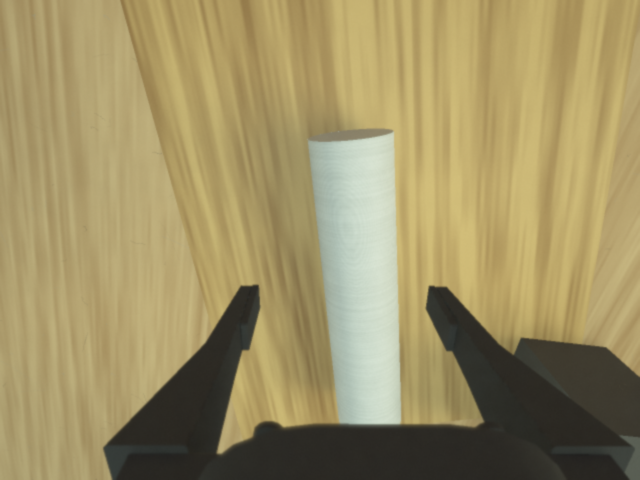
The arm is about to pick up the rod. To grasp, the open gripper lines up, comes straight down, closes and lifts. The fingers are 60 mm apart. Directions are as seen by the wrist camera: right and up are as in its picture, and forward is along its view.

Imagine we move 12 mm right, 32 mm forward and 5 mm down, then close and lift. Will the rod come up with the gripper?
No.

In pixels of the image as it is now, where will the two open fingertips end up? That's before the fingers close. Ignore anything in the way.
(297, 296) and (432, 297)

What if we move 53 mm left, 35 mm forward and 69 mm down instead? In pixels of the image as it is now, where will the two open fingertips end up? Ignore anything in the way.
(156, 435) and (288, 435)

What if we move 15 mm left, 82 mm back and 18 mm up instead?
(54, 253) and (485, 257)
